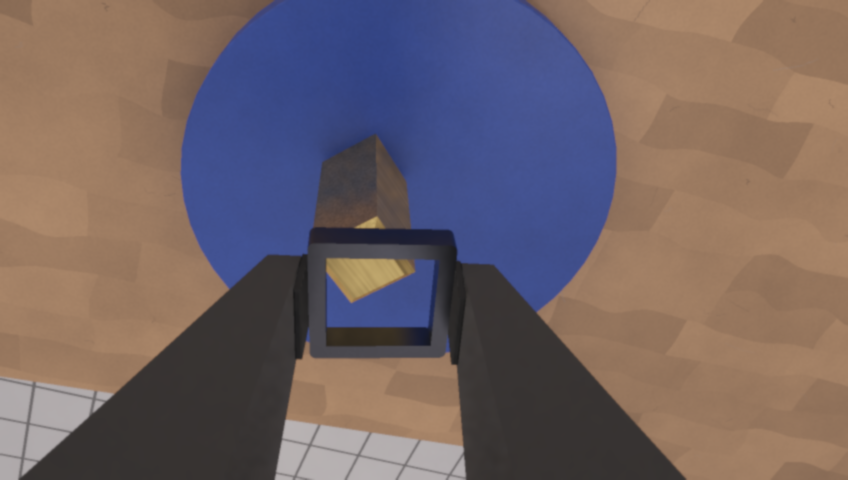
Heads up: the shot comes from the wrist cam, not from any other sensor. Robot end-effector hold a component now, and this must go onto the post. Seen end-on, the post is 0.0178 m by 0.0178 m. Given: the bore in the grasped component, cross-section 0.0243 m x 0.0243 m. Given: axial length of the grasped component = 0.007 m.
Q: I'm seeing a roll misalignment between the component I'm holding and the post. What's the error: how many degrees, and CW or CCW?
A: 33° CW
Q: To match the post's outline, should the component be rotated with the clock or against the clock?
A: against
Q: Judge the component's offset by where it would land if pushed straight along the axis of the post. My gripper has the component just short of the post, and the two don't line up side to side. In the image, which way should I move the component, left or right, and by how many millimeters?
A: Left, 3.7 mm
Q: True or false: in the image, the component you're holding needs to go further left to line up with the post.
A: True
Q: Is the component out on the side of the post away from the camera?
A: Yes
